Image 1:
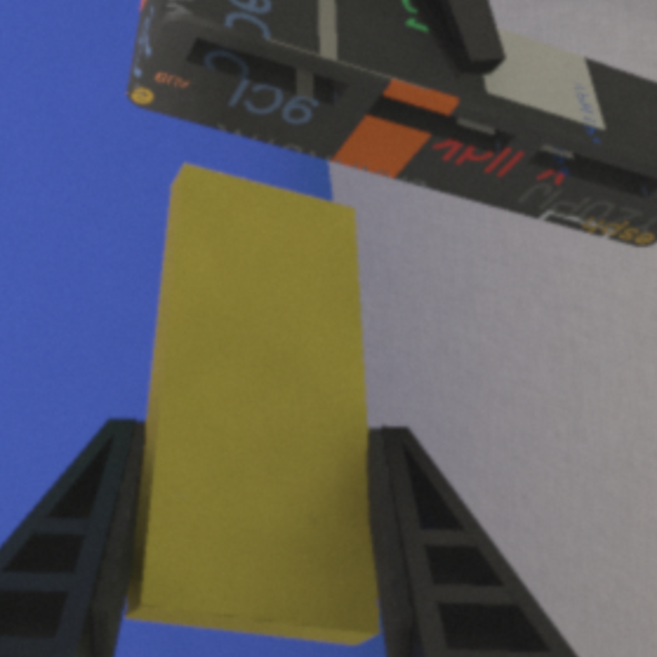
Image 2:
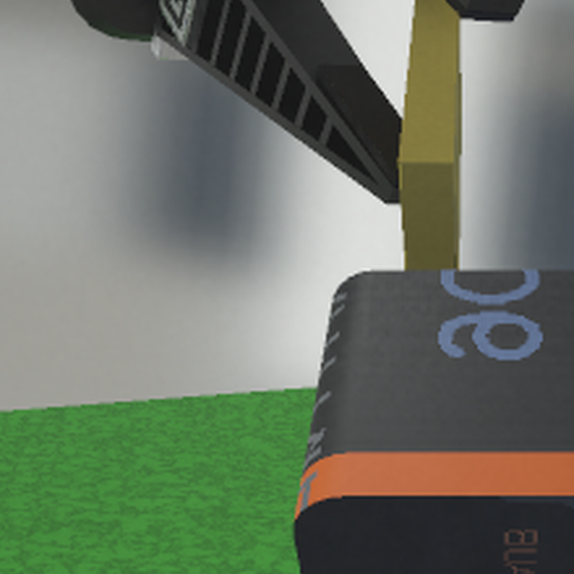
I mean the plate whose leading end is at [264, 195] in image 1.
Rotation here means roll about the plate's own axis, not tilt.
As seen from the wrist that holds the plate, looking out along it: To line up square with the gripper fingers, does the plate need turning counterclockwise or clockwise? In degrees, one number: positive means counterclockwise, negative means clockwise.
21
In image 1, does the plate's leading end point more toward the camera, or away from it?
Away
